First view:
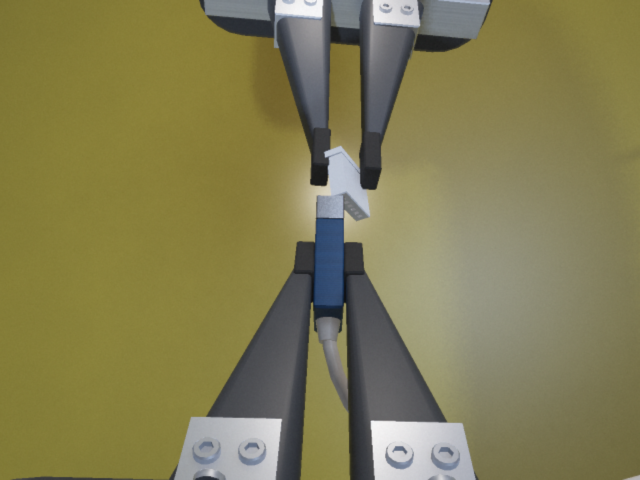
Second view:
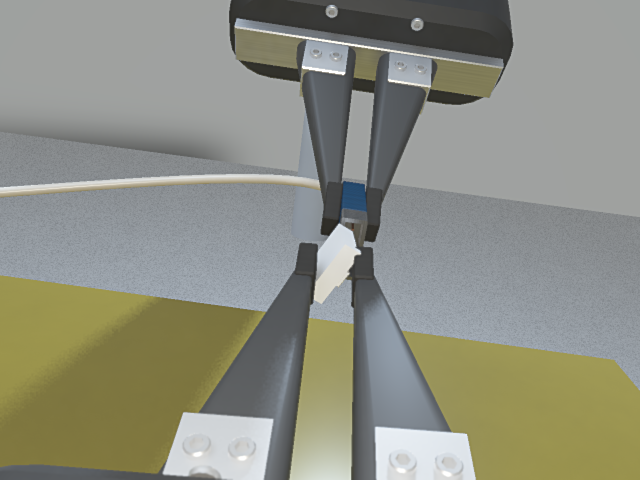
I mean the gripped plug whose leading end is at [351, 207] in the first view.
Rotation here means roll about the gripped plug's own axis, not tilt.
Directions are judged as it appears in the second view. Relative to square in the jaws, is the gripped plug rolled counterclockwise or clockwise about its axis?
clockwise

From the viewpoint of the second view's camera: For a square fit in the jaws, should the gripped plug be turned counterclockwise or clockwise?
counterclockwise

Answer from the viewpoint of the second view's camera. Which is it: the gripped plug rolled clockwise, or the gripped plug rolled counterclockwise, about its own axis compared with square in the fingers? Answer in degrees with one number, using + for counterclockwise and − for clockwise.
-32
